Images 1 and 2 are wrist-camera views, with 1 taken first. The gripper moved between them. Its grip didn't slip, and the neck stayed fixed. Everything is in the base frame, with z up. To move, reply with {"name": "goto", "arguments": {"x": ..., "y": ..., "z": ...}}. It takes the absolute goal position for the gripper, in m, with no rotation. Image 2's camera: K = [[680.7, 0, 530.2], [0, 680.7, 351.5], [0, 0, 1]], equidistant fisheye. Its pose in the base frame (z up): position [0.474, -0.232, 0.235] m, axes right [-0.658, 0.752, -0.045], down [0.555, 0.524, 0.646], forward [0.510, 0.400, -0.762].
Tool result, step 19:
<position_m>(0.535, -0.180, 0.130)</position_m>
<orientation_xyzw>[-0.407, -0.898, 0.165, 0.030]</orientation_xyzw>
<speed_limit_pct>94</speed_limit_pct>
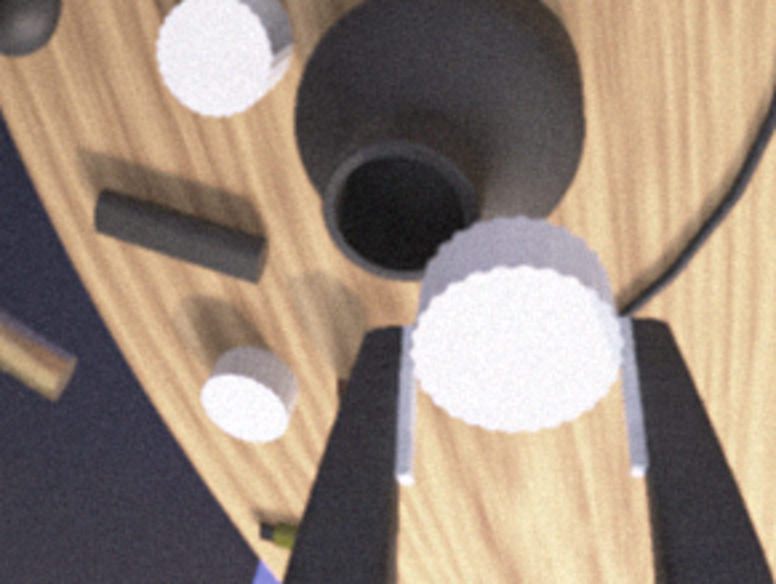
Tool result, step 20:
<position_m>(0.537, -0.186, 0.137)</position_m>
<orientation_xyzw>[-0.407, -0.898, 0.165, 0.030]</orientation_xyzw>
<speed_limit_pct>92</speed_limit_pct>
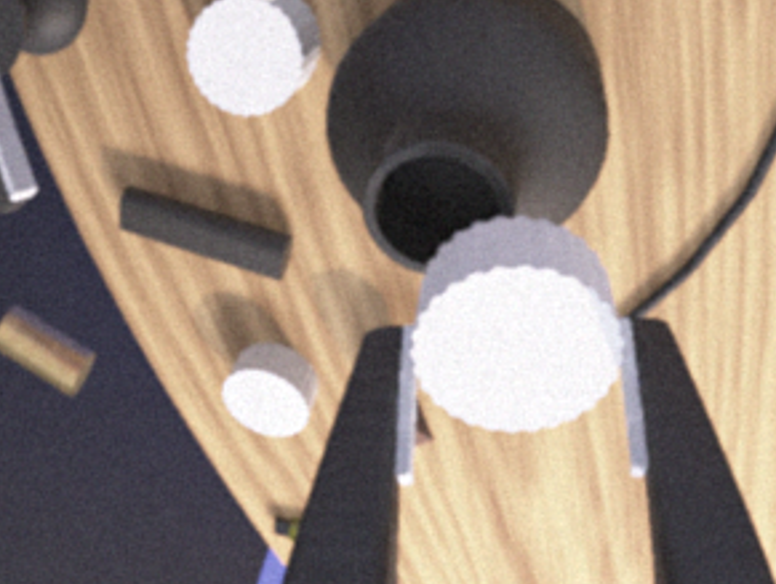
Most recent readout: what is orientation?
[-0.407, -0.898, 0.165, 0.030]
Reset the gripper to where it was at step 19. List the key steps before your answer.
Now at (0.537, -0.186, 0.137)
Move by (-0.002, 0.006, -0.007)
x: 0.537 - 0.002 = 0.535
y: -0.186 + 0.006 = -0.180
z: 0.137 - 0.007 = 0.130
So: {"name": "goto", "arguments": {"x": 0.535, "y": -0.180, "z": 0.130}}
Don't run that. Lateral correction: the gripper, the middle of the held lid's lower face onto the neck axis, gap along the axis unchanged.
{"name": "goto", "arguments": {"x": 0.540, "y": -0.206, "z": 0.137}}
